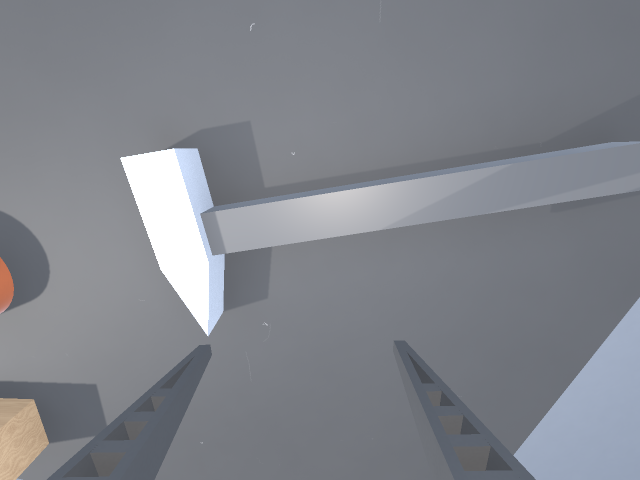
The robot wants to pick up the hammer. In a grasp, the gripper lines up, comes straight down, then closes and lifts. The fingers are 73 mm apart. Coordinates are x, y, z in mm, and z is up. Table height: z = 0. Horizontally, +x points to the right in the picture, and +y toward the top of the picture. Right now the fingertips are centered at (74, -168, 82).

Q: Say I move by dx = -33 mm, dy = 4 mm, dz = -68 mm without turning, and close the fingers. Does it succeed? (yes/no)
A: no

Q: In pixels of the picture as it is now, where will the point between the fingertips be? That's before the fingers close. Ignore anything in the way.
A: (256, 269)

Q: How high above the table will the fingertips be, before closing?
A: 15 mm

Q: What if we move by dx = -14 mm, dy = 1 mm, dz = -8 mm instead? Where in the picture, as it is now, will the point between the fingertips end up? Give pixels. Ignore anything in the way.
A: (269, 333)
